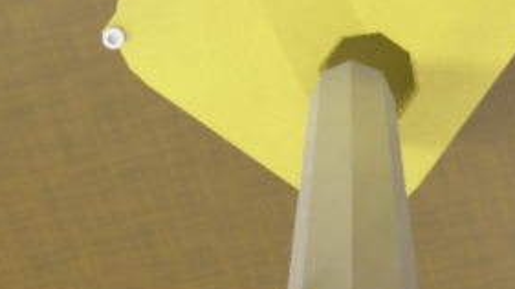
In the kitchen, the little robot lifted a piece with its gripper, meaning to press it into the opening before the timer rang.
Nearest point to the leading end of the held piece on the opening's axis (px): (369, 82)

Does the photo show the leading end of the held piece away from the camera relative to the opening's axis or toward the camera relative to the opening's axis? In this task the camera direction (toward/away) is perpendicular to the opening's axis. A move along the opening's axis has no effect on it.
Away
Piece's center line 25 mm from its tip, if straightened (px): (351, 150)

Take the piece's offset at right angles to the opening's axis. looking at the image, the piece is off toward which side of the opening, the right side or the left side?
the left side

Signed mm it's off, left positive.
4.5 mm
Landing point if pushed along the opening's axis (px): (352, 97)
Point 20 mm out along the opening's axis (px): (370, 114)

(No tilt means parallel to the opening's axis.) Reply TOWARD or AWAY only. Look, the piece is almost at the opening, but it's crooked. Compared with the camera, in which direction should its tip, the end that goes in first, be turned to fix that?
AWAY
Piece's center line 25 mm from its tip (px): (352, 155)
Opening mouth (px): (369, 79)
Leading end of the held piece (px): (352, 101)
